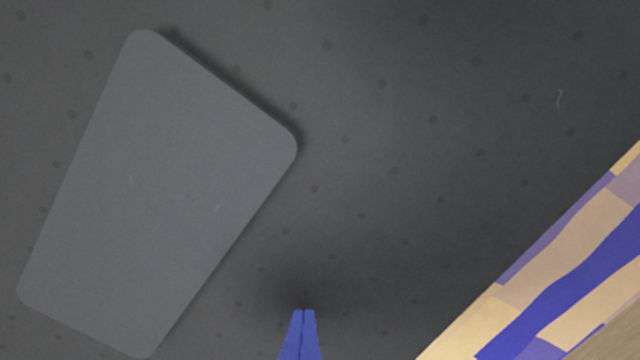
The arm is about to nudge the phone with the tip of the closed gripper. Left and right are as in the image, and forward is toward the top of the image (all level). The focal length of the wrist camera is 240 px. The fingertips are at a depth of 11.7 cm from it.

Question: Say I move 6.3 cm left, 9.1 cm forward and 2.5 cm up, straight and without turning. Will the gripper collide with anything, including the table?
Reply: No.

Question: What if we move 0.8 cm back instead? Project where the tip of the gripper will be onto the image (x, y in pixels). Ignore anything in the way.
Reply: (304, 330)
